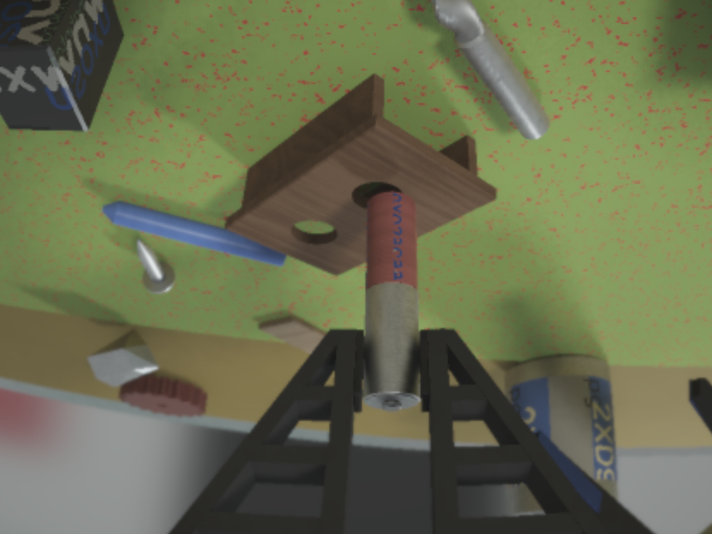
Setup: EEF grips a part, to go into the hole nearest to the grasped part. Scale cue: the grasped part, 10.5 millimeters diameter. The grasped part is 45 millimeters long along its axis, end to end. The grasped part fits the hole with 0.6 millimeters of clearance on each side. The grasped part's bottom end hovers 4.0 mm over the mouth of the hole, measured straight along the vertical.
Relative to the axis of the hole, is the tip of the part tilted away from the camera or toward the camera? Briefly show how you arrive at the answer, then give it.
If it were straight, the part would be seen about 58° from end-on
It's seen about 56° from end-on
Its rear end leans 58 - 56 = 2° toward the camera, so its tip points away from the camera
=> Away
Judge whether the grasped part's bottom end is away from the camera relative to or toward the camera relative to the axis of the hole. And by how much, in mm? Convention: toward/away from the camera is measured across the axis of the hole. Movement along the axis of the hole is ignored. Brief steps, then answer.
Tip at (391, 204), hole at (377, 196)
Gap along the axis ≈ 4.0 mm
Pushed straight in, it lands at (391, 189)
Its miss has a component of 8.1 px toward the camera
Scale that way ≈ 2.49 px/mm
Offset = 8.1 / 2.49 = 3.3 mm
=> 3.3 mm toward
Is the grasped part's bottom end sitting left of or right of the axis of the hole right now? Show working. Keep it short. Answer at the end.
Tip at (391, 204), hole at (377, 196)
Gap along the axis ≈ 4.0 mm
Pushed straight in, it lands at (391, 189)
Its miss has a component of 13.7 px right
Scale that way ≈ 4.52 px/mm
Offset = 13.7 / 4.52 = 3.0 mm
=> Right
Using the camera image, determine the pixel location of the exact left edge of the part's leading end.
(367, 204)
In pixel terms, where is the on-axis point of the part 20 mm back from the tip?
(391, 287)
